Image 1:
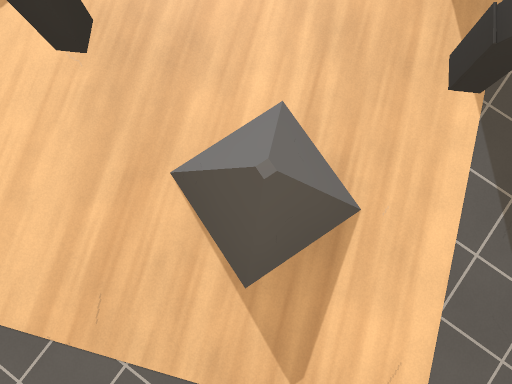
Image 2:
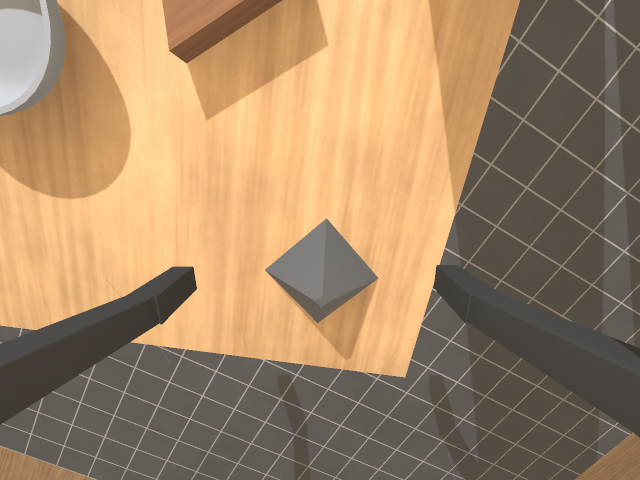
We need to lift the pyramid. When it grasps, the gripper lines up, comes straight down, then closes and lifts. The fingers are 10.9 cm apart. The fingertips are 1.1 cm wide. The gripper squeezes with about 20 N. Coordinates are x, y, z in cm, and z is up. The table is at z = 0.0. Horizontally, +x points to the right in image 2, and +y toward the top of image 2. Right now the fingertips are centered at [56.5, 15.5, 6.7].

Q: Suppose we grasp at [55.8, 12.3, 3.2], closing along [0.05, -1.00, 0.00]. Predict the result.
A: It slips out of the fingers as they lift.
